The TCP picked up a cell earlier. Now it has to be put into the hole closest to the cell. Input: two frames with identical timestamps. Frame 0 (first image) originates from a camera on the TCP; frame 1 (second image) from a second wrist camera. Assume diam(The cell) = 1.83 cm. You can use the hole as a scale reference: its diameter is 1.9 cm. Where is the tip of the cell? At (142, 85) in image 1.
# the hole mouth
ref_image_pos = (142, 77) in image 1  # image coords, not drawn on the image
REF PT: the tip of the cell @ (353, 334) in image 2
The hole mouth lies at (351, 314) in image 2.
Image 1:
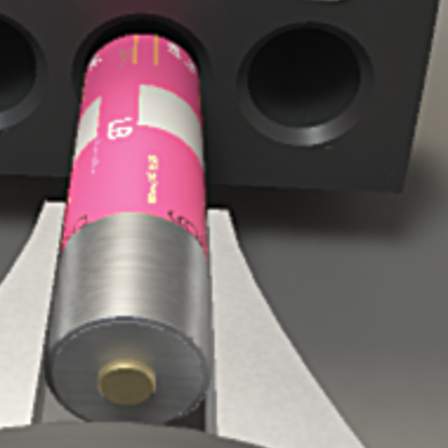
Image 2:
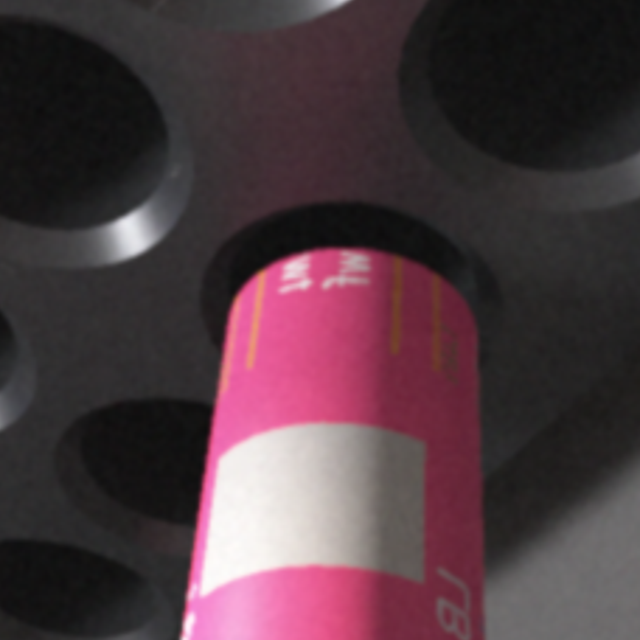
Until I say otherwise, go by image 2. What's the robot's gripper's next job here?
It's lined up and straight, so slide it straight in.
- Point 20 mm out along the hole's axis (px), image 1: (139, 144)
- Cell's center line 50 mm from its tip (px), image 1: (132, 289)
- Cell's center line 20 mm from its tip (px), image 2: (340, 553)
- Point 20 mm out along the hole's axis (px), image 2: (338, 527)
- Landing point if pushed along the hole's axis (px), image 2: (354, 315)
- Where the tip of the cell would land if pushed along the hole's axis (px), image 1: (142, 78)
